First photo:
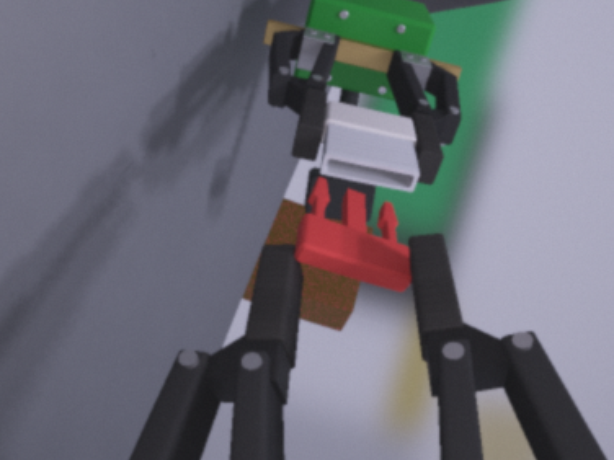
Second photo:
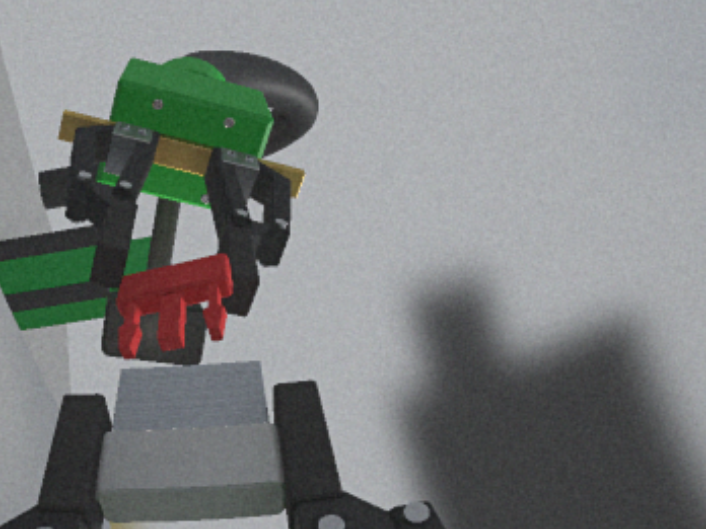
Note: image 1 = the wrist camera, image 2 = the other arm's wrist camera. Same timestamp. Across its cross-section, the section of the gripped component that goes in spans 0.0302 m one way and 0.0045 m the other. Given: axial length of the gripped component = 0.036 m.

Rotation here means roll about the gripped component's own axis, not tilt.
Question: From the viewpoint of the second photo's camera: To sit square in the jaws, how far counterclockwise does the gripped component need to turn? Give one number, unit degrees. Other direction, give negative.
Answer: -30
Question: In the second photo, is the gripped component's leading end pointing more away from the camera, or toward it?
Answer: Toward
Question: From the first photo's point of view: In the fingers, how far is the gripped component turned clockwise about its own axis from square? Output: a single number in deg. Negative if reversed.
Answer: 30
